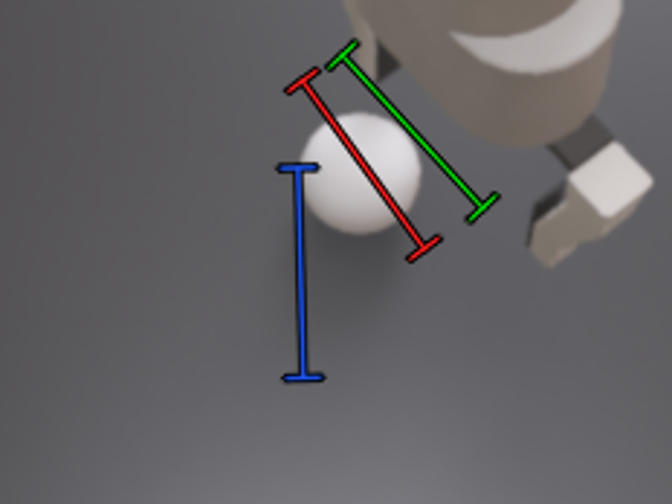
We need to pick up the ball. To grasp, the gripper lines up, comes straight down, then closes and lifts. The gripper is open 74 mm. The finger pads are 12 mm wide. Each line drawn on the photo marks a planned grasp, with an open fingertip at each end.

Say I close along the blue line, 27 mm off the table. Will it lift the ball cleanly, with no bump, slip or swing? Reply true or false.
false
